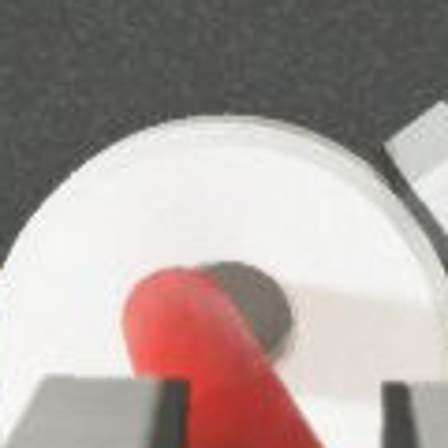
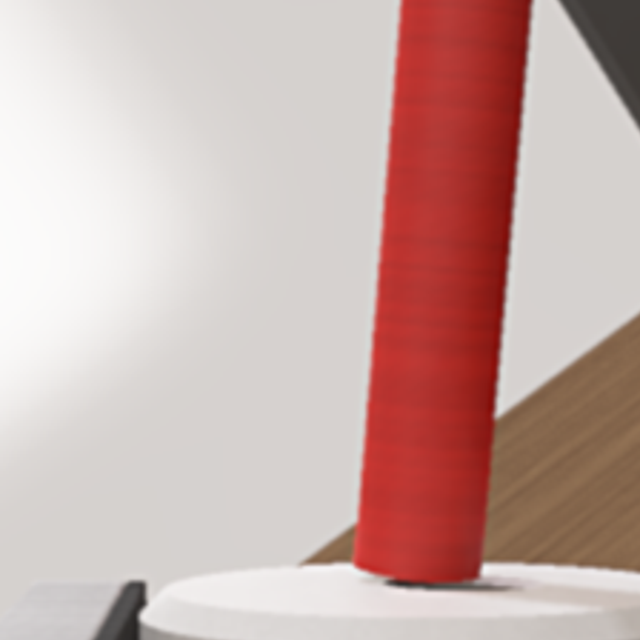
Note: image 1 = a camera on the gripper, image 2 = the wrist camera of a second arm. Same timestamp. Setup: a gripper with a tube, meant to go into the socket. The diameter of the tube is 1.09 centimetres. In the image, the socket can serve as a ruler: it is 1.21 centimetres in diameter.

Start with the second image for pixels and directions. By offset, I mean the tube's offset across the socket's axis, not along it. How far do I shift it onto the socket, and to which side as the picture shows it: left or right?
3.9 mm to the right

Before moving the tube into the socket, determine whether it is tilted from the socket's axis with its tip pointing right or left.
left

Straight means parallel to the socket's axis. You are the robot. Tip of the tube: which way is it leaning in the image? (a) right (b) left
b

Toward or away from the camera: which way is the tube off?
Away from the camera

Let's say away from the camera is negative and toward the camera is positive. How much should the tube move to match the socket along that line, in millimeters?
+3.3 mm

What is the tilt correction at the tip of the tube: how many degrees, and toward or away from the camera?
4° toward the camera

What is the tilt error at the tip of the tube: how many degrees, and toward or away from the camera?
4° away from the camera

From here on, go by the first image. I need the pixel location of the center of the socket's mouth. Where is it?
[230, 323]

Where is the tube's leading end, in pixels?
[176, 321]

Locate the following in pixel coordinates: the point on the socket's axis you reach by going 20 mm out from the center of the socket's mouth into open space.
[224, 354]

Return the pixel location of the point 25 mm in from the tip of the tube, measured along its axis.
[195, 361]

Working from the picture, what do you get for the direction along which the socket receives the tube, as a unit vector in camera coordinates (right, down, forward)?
[-0.03, -0.09, 1.00]

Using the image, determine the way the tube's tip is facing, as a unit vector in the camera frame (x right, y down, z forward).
[-0.14, -0.09, 0.99]

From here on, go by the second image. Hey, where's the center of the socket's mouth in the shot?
[464, 583]

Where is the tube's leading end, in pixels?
[417, 570]

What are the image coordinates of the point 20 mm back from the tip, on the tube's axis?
[437, 334]

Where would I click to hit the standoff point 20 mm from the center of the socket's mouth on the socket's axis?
[464, 341]

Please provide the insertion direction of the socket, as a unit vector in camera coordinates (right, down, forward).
[0.00, 1.00, 0.05]

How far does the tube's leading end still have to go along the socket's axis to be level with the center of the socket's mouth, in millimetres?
0.8 mm

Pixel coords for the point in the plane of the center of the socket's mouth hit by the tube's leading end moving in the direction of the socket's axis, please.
[417, 579]

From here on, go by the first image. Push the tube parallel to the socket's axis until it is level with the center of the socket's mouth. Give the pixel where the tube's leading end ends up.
[177, 320]
